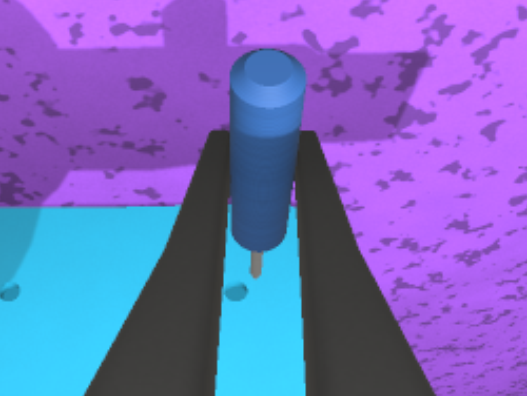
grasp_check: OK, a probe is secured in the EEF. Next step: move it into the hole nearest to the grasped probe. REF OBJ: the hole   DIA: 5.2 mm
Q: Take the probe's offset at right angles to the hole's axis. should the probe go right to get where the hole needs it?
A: no
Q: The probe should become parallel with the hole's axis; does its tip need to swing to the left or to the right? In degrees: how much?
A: 2 degrees right
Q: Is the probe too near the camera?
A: Yes
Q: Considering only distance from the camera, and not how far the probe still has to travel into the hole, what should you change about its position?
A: Move it farther from the camera
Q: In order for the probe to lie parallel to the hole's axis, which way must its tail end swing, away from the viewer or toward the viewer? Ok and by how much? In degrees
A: 1 degree away
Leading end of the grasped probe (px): (255, 278)
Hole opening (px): (235, 291)
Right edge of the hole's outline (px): (247, 290)
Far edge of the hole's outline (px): (235, 280)
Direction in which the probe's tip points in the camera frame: [-0.01, 0.67, 0.75]
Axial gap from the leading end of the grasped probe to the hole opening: 9.3 mm
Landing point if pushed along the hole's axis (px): (255, 295)
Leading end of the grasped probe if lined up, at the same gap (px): (234, 274)
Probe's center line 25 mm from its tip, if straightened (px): (254, 223)
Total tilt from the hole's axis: 2 degrees
